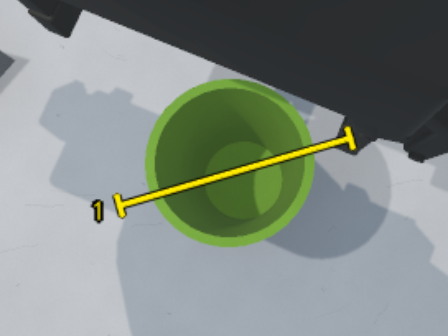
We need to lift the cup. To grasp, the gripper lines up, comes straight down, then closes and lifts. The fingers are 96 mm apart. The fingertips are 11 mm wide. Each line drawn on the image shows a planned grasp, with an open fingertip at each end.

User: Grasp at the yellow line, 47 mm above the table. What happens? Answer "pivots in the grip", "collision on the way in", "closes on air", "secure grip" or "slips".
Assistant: secure grip
